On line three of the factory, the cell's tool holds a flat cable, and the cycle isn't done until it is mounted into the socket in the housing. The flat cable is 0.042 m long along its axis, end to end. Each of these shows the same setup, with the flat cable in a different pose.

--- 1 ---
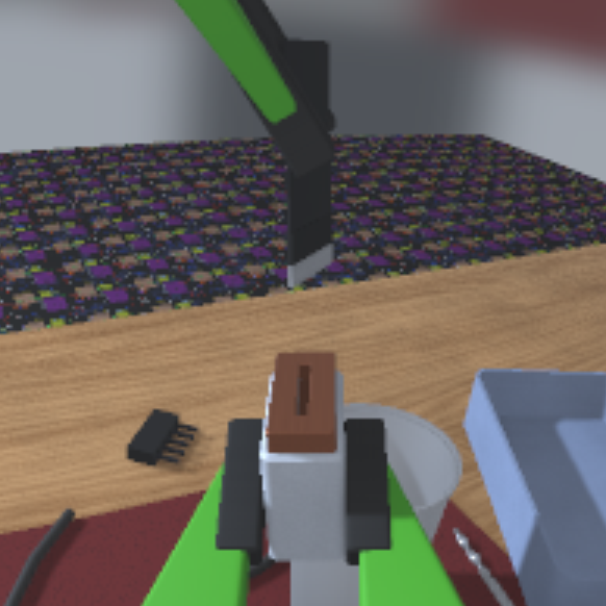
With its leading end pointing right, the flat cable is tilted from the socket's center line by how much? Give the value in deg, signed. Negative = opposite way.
-1
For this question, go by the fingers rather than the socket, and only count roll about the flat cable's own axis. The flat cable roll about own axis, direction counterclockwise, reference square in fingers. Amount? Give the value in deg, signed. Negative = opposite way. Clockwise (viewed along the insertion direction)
-23
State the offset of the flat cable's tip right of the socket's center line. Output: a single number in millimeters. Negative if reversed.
2.3
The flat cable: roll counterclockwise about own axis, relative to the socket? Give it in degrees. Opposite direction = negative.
-23
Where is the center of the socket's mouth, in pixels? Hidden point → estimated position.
[303, 388]
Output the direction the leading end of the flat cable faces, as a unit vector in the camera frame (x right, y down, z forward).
[0.01, 0.96, 0.28]
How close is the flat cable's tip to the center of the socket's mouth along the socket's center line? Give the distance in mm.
24.9 mm

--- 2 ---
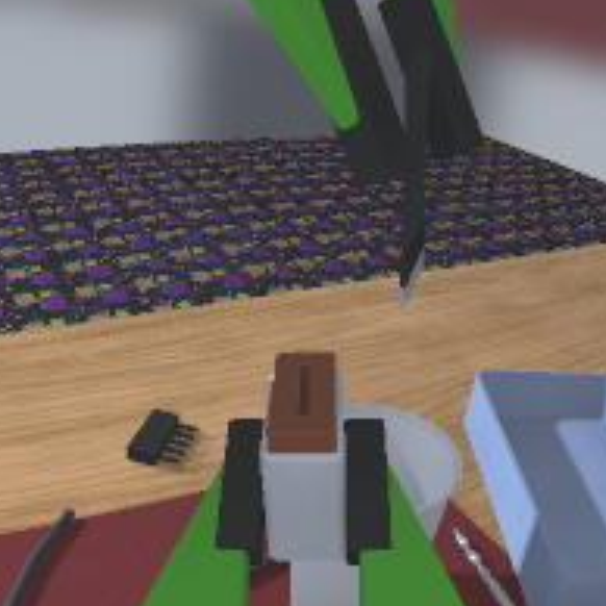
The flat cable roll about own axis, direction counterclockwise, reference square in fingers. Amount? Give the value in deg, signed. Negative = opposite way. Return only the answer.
24
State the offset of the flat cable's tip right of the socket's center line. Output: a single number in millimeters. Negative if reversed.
20.9
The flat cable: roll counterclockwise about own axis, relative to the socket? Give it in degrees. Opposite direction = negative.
-18
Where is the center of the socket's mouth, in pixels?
[303, 388]
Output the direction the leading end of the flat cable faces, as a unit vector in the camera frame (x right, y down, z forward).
[0.02, 0.89, 0.45]
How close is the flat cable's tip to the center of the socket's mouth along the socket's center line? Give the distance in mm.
22.4 mm

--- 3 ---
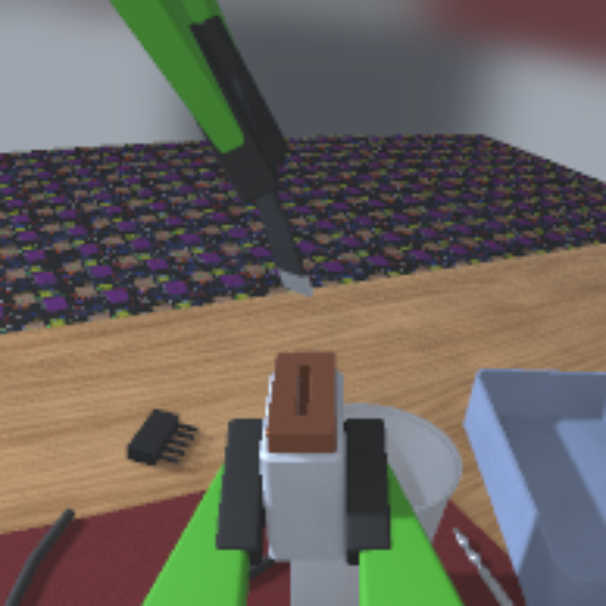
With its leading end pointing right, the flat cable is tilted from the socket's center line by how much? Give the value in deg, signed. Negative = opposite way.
16
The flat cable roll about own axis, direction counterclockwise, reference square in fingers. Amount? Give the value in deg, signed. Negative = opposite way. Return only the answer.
24
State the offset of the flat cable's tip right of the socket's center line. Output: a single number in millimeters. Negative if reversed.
-0.3
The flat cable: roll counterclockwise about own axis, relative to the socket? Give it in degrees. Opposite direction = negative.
22
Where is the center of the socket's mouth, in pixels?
[303, 388]
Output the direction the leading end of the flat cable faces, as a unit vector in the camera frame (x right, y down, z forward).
[0.31, 0.93, 0.18]
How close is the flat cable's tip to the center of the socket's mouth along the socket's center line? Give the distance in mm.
18.6 mm

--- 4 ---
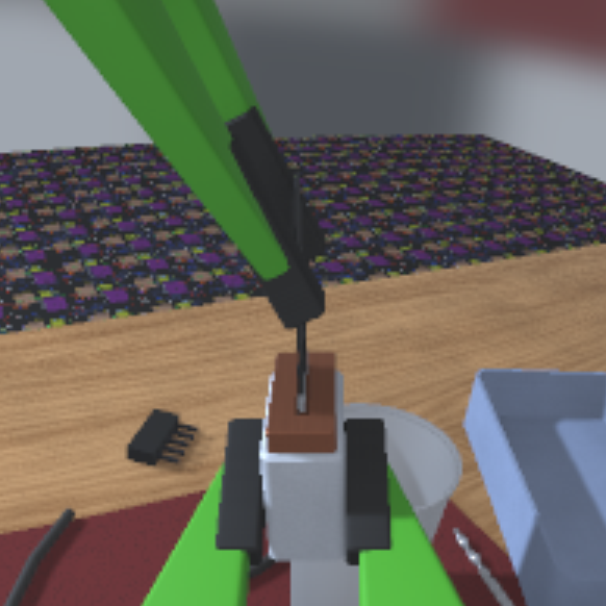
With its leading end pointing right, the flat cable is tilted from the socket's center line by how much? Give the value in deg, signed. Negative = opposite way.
0
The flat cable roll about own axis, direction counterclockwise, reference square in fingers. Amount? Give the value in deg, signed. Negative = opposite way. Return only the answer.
0
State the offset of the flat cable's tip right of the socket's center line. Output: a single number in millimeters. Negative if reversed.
0.0
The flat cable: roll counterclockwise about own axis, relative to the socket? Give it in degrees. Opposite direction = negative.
0
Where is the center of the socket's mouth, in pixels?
[303, 388]
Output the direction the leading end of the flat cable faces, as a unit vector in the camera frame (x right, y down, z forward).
[0.02, 0.92, 0.40]
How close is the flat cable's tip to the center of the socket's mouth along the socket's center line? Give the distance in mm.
0.1 mm

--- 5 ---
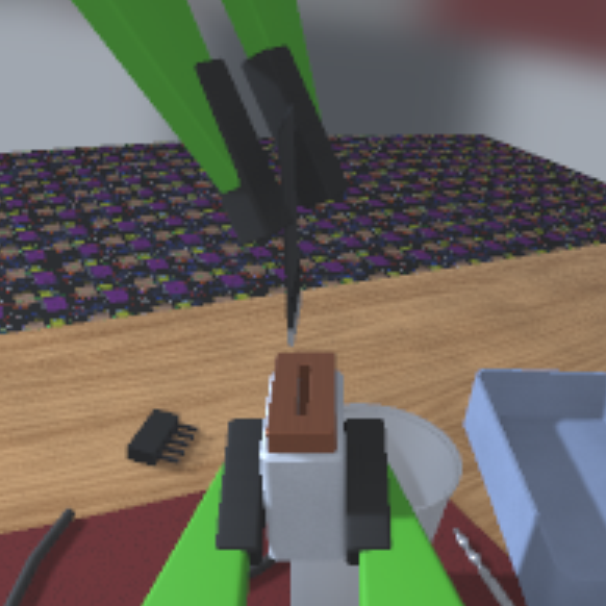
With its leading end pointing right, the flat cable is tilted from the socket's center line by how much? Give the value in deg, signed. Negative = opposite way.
0
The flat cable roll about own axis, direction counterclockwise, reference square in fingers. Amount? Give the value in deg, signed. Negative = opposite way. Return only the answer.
24
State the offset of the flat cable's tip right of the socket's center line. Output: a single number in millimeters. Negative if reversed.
-1.0
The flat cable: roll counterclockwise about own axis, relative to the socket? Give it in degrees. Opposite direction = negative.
-3
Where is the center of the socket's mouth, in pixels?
[303, 388]
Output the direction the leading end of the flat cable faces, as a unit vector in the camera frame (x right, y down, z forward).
[0.02, 0.88, 0.48]
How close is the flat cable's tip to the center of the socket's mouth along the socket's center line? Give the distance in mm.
11.3 mm

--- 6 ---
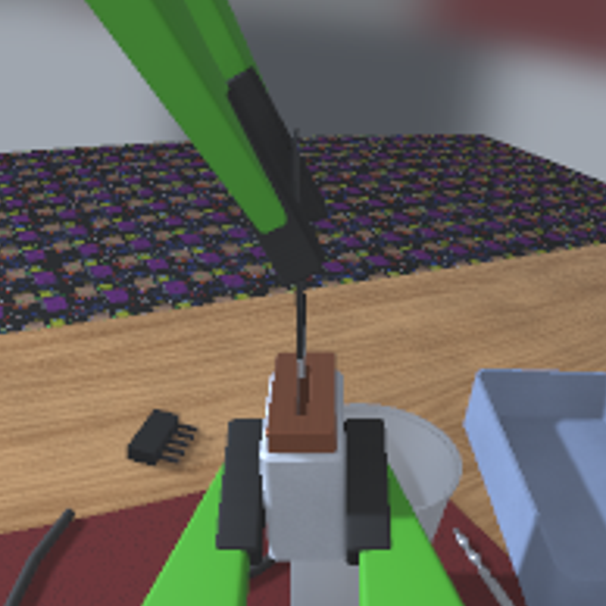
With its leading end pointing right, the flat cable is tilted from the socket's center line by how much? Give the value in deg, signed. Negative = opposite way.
0
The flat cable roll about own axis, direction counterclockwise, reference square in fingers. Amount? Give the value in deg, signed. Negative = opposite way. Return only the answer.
0
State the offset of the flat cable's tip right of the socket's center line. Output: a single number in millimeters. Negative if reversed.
0.1
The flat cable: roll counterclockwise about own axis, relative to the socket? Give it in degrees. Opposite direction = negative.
0
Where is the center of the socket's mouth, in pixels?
[303, 388]
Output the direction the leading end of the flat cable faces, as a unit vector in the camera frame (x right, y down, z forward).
[0.02, 0.92, 0.39]
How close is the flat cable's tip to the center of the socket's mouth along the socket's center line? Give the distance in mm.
8.0 mm

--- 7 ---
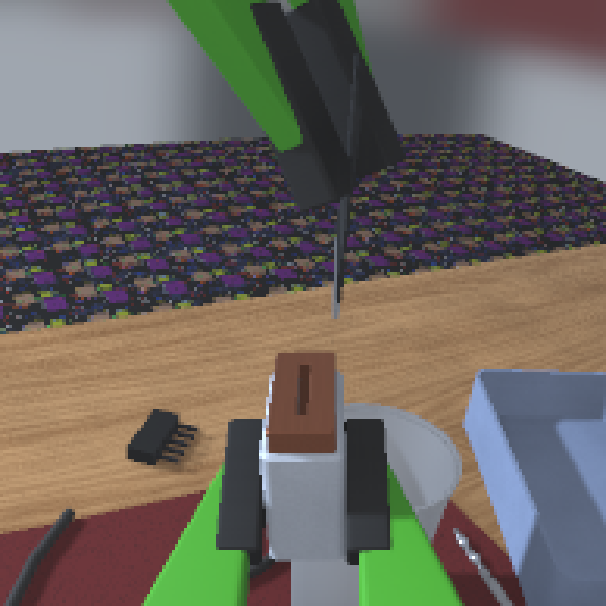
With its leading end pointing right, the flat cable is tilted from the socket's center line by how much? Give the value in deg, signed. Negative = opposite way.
-5
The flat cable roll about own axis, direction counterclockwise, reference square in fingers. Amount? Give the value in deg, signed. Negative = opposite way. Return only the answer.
29
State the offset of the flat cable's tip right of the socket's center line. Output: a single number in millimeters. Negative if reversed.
6.8
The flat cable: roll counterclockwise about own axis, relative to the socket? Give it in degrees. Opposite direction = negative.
0
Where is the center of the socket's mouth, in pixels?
[303, 388]
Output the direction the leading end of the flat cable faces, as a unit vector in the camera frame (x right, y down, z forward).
[-0.07, 0.74, 0.67]
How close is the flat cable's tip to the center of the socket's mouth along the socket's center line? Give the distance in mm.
22.9 mm

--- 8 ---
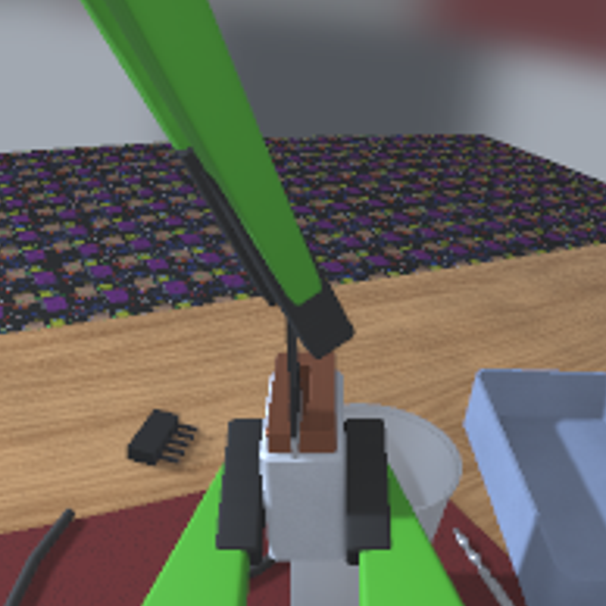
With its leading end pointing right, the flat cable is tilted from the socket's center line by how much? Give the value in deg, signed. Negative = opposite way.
0
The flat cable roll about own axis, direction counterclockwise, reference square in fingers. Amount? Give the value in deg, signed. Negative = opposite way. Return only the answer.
-21
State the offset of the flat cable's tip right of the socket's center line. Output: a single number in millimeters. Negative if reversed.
-1.6
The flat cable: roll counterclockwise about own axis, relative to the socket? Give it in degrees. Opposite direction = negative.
0
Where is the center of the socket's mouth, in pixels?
[303, 388]
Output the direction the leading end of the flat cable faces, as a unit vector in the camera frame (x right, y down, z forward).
[0.03, 0.95, 0.32]
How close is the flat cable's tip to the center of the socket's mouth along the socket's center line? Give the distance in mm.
0.9 mm
